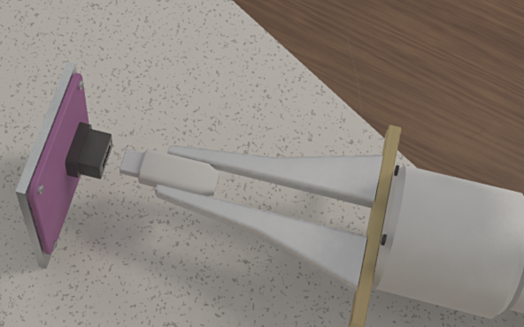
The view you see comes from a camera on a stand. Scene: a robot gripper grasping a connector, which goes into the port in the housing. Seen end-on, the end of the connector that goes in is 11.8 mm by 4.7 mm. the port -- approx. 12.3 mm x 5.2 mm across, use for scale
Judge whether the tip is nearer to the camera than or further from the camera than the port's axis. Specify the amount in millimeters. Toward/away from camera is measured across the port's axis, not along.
Can't tell exactly from this view: somewhere between 2 mm nearer and 9 mm further. I'd look again from closer, or from another side.
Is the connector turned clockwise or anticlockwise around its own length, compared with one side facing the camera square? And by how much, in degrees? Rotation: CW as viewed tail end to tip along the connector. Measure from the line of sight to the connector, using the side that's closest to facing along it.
26° clockwise
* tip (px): (123, 160)
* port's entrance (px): (106, 156)
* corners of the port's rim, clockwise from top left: (110, 143), (110, 148), (102, 170), (102, 165)
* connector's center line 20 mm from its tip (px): (164, 171)
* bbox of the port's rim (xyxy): [102, 143, 110, 170]
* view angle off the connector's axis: 80°
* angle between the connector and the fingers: 0°
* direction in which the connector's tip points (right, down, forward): [-0.96, -0.23, 0.16]
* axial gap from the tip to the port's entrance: 8 mm
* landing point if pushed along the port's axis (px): (106, 156)
